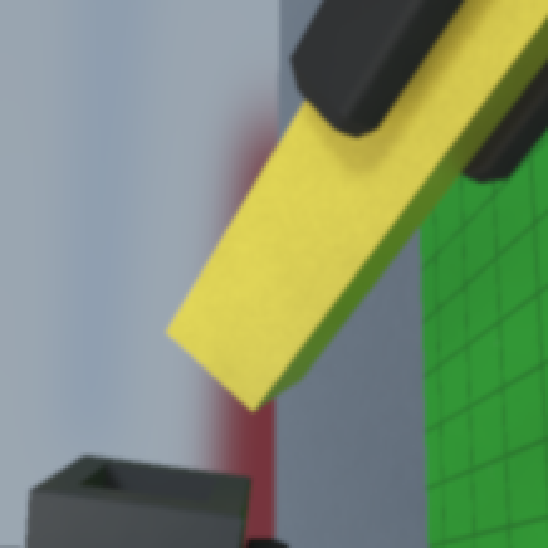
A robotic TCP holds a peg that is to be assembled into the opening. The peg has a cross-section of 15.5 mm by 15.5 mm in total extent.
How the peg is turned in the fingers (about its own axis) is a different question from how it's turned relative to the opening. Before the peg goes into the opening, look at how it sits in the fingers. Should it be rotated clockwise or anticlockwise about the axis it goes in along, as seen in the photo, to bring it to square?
It should be rotated clockwise.
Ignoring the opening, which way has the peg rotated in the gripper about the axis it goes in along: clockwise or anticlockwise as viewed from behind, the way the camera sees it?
anticlockwise
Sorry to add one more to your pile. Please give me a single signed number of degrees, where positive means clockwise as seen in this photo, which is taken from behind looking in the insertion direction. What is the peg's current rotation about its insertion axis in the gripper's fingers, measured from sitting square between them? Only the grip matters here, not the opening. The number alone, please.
-24
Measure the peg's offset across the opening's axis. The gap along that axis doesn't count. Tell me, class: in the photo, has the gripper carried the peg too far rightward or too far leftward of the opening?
It has carried it too far rightward.
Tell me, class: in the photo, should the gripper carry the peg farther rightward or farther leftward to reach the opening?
It should carry it farther leftward.
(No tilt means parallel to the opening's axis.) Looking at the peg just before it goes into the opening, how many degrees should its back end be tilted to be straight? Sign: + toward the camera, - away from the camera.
-29°
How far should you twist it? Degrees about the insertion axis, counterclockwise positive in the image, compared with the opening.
+19
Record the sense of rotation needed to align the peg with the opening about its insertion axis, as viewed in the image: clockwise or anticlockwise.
anticlockwise
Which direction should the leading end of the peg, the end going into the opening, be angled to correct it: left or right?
right
